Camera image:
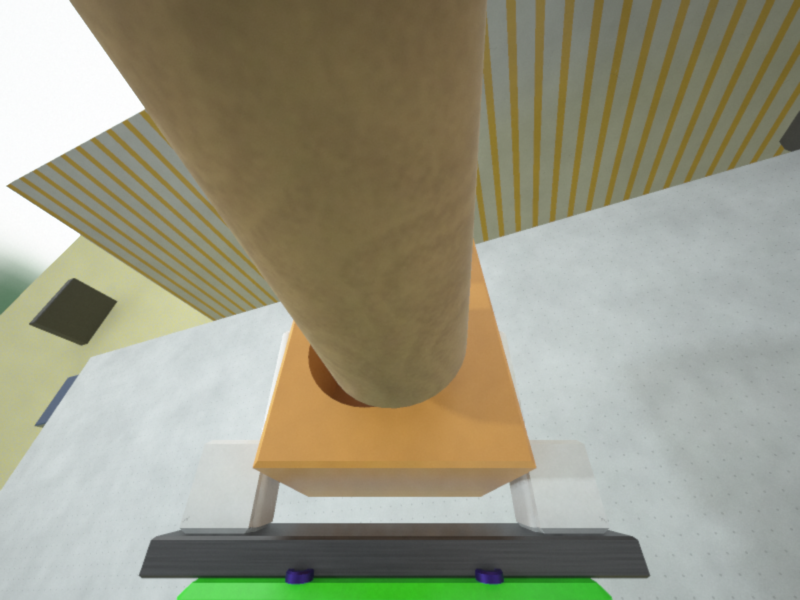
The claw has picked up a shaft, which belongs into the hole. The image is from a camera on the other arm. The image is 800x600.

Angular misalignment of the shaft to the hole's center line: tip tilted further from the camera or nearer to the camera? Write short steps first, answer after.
If it were straight, the shaft would be seen about 31° from end-on
It's seen about 33° from end-on
Its rear end leans 33 - 31 = 2° further from the camera, so its tip points nearer to the camera
Final answer: nearer
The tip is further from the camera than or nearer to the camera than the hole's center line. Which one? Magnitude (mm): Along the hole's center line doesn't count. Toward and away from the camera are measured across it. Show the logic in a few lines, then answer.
Tip at [397, 344], hole at [368, 347]
Gap along the axis ≈ 7.9 mm
Pushed straight in, it lands at [396, 362]
Its miss has a component of 16.7 px nearer to the camera
Scale that way ≈ 3.85 px/mm
Offset = 16.7 / 3.85 = 4.3 mm
Final answer: nearer, 4.3 mm
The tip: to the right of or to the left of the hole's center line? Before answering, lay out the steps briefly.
Tip at [397, 344], hole at [368, 347]
Gap along the axis ≈ 7.9 mm
Pushed straight in, it lands at [396, 362]
Its miss has a component of 27.1 px to the right
Scale that way ≈ 4.33 px/mm
Offset = 27.1 / 4.33 = 6.3 mm
Final answer: right
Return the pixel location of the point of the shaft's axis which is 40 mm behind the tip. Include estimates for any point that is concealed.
[339, 138]
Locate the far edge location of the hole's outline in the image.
[367, 301]
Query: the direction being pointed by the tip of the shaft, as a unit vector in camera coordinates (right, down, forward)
[0.15, 0.65, 0.75]
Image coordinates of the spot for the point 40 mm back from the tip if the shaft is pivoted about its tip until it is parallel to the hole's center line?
[399, 136]
